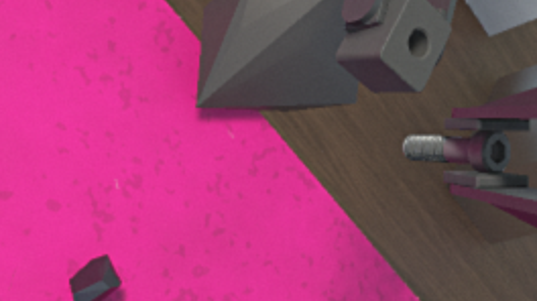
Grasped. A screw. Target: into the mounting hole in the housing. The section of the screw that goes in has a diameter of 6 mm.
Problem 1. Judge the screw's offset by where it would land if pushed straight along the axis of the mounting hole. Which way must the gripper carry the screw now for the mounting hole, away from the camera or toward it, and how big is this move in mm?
Away from the camera, 16.8 mm.
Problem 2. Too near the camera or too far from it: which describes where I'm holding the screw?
Too near the camera.
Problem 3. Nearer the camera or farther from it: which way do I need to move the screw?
Farther from it.
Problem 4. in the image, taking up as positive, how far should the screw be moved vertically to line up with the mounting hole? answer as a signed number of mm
+24.9 mm
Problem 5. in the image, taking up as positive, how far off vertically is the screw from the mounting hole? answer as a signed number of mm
-24.9 mm
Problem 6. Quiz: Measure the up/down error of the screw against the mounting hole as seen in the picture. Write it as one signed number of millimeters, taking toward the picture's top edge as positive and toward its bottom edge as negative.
-24.9 mm
